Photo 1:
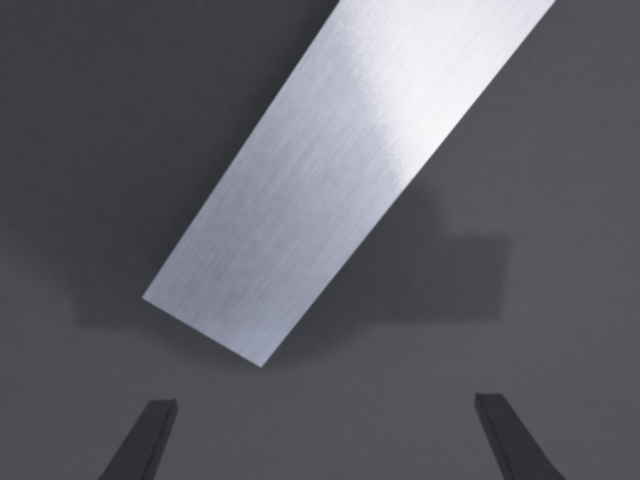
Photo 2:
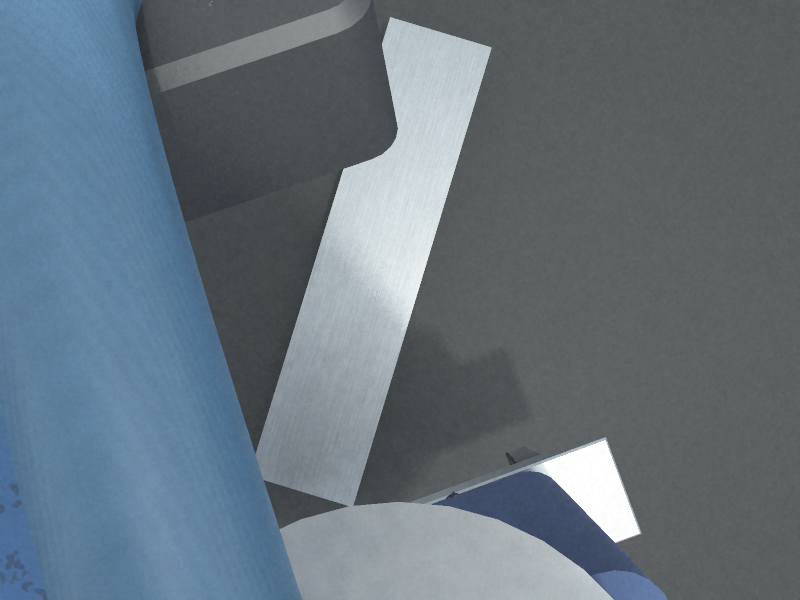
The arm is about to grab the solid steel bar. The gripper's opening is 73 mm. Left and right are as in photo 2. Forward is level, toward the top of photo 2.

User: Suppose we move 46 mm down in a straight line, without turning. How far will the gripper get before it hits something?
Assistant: About 36 mm
